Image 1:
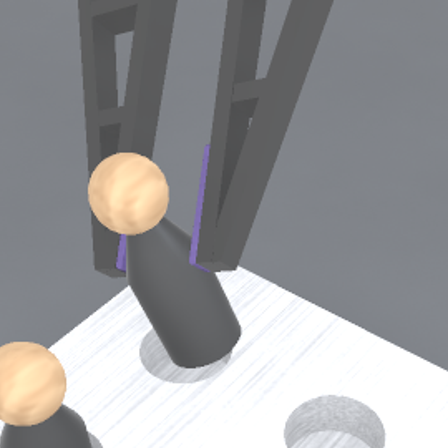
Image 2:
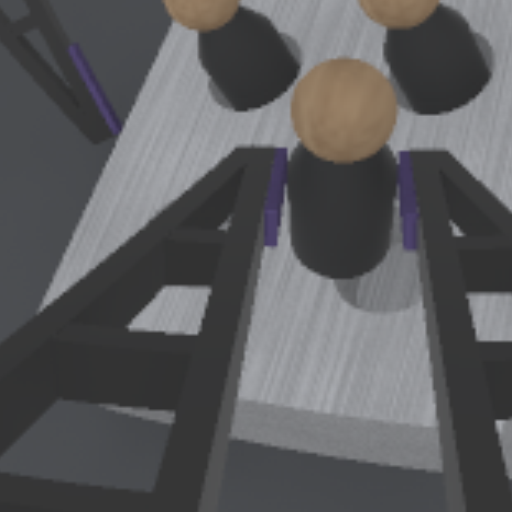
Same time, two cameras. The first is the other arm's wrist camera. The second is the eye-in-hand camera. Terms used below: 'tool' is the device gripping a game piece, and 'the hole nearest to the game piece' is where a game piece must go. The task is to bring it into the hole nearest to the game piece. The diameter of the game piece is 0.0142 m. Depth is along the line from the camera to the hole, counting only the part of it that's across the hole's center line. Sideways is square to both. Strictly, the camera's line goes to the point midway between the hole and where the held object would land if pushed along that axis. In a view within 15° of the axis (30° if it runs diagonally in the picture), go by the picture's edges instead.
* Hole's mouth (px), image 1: [186, 348]
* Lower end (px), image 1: [206, 343]
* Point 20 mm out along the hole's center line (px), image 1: [175, 268]
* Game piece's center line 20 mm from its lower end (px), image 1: [160, 254]
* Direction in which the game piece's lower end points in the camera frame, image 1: [0.34, 0.71, 0.62]
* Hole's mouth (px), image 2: [390, 258]
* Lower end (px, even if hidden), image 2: [340, 237]
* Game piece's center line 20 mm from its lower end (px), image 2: [342, 163]
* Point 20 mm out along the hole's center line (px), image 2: [340, 191]
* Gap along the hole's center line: 5 mm
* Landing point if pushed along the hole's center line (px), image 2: [353, 254]
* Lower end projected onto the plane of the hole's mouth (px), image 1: [208, 363]

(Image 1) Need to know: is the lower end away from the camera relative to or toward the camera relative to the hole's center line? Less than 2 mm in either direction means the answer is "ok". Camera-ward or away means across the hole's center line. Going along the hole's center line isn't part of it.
Toward

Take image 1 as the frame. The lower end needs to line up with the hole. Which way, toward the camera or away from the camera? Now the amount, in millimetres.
4 mm away

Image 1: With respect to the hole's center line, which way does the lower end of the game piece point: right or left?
Right

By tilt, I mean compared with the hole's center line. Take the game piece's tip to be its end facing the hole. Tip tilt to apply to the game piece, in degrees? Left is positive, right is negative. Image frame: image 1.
+18.1°

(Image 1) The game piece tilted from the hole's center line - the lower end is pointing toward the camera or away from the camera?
Toward

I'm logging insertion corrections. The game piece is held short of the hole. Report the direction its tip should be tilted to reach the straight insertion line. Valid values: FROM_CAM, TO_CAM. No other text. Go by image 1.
FROM_CAM
